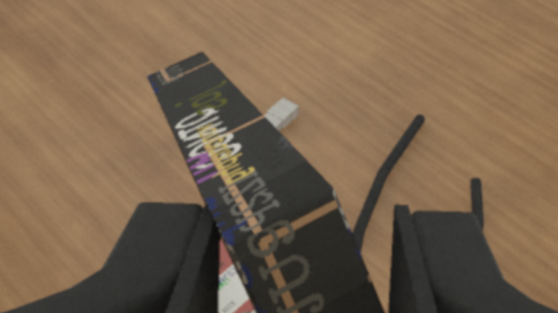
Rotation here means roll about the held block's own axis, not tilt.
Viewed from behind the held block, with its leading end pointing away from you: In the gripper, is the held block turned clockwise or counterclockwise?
counterclockwise
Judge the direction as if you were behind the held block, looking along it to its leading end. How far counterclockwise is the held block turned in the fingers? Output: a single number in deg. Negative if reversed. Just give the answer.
25
